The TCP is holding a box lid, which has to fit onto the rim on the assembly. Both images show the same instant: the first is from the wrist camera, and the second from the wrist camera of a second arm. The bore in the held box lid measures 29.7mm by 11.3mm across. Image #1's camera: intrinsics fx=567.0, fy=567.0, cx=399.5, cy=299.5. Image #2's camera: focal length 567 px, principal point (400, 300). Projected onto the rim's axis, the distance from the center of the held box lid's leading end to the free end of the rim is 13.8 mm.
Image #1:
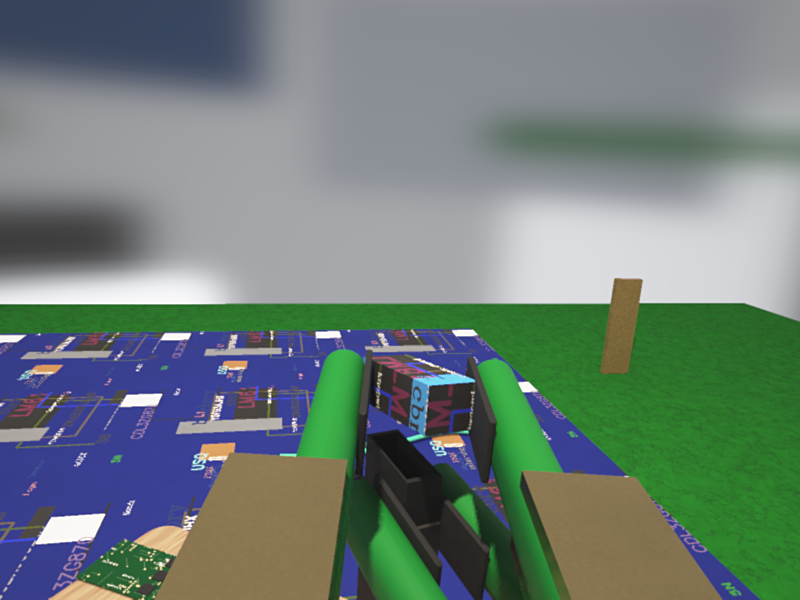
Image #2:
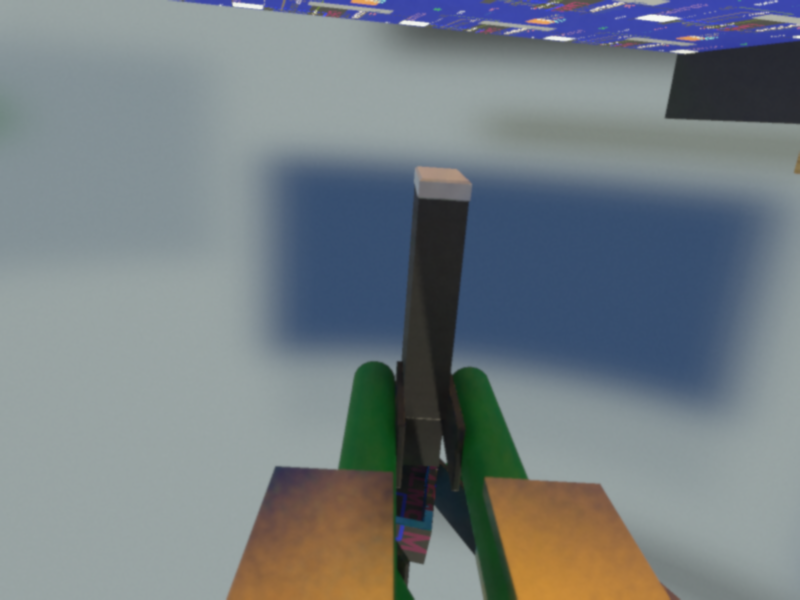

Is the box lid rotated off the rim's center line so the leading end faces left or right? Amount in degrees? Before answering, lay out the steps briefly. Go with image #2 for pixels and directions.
Leading end at (409, 480)
10 mm back along its center line: (404, 505)
If it were straight, that would be at (407, 508)
The difference has a component of 3.0 px left
At about 3.25 px/mm, that's 3.0 / 3.25 = 0.9 mm
Its back end leans asin(0.9 / 10) = 5° that way, so its leading end points right
Final answer: Right, 5°

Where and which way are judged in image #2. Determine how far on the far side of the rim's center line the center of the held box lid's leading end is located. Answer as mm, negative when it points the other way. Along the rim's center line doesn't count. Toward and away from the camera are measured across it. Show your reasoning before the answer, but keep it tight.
Image #2: leading end at (409, 480), rim at (417, 436)
Image #1: leading end at (413, 414), rim at (402, 453)
Let g be the gap along the axis, d the offset away from image #2's camera, and s the offset to the right in image #2
s ≈ -1.2 mm
In image #2 it looks 13.1 mm out along the axis: 0.85 g - 0.52 d = 13.1
In image #1 it looks 11.2 mm out along the axis: 0.87 g + 0.41 d - 0.26 s = 11.2
Solving: g = 13.8 mm, d = -2.7 mm
Final answer: -2.7

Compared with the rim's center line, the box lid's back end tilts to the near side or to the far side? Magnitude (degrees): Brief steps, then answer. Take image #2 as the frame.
Leading end at (409, 480)
10 mm back along its center line: (404, 505)
If it were straight, that would be at (407, 508)
The difference has a component of 2.5 px to the far side
At about 2.14 px/mm, that's 2.5 / 2.14 = 1.2 mm
Its back end leans asin(1.2 / 10) = 7° that way, so its leading end points to the near side
Final answer: Far side, 7°

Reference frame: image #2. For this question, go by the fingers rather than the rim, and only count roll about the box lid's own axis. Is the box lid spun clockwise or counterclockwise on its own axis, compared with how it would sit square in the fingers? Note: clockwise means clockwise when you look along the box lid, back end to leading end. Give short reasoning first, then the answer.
Across its leading end, its midline runs from (383, 475) to (435, 486)
Square in the fingers, that would run from (385, 485) to (433, 475)
So it's rolled about 31° counterclockwise
Final answer: Counterclockwise

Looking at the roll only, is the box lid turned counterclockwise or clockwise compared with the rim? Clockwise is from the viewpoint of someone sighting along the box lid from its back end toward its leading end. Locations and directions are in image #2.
Counterclockwise

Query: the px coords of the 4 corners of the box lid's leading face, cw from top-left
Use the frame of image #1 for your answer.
(360, 399), (404, 395), (473, 430), (424, 437)

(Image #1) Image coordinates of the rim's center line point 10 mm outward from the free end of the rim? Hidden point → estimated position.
(404, 422)

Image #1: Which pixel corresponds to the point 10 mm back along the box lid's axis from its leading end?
(416, 380)

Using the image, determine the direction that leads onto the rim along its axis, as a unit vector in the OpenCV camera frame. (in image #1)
[-0.06, 0.97, 0.24]

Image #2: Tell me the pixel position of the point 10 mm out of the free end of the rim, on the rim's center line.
(414, 465)

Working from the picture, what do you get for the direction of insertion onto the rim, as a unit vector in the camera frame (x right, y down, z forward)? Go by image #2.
[0.07, -0.95, -0.31]

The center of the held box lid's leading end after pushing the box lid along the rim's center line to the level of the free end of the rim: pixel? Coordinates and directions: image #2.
(413, 441)

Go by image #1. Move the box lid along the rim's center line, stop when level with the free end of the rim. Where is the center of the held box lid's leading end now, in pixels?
(410, 457)
